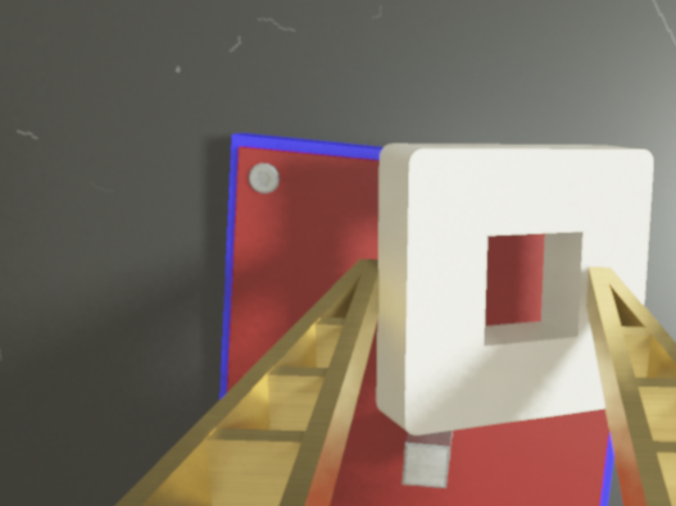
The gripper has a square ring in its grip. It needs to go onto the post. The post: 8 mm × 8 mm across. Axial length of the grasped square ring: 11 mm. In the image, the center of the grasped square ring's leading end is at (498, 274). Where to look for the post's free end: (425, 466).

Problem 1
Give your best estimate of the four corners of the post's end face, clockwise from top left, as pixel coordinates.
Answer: (407, 446), (447, 449), (443, 486), (404, 483)

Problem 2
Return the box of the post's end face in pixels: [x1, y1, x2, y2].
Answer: [404, 446, 447, 486]

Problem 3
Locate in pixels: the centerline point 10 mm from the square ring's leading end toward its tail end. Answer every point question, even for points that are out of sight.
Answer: (529, 286)

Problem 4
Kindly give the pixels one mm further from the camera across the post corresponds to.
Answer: 5.3

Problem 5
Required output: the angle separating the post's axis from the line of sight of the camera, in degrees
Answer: 21 deg

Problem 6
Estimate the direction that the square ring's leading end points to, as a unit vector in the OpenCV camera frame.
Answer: [-0.49, -0.19, 0.85]

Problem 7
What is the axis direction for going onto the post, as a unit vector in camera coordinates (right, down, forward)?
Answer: [-0.02, -0.20, 0.98]

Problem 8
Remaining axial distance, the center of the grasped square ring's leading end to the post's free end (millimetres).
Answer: 9.9 mm

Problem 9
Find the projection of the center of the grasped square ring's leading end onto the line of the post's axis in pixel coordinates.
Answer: (422, 488)

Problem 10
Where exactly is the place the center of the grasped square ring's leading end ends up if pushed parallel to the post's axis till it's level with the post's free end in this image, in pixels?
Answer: (498, 264)

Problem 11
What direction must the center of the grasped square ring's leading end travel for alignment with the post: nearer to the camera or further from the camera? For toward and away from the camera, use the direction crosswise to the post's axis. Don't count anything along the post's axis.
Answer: further

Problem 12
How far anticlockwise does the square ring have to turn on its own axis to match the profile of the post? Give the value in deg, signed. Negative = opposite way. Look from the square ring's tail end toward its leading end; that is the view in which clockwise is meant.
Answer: -4

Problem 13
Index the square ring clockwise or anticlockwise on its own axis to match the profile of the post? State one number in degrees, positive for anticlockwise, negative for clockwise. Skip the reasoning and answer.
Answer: -4

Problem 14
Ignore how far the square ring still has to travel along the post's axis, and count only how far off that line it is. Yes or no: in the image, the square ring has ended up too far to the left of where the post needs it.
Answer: No

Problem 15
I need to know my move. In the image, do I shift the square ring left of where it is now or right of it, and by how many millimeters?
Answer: Left of it, 8.8 mm

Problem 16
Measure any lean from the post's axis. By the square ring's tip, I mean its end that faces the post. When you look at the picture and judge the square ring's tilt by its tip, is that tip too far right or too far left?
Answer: The tip is too far left.

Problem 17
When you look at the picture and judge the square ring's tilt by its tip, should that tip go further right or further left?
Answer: The tip should go further right.
